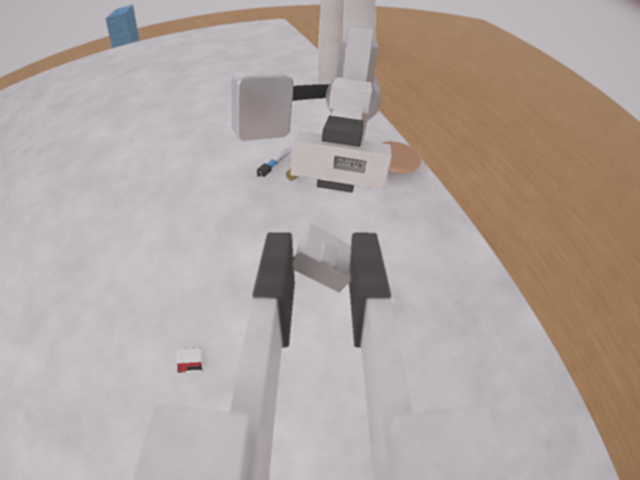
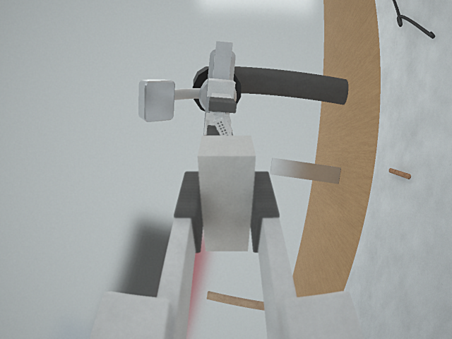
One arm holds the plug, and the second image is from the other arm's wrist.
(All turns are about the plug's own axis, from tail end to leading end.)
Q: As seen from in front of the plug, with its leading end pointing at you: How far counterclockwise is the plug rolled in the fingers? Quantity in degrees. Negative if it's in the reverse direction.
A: 30

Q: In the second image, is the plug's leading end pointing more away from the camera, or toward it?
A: toward

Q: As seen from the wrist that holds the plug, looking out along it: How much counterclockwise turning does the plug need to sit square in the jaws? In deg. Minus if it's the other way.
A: 30
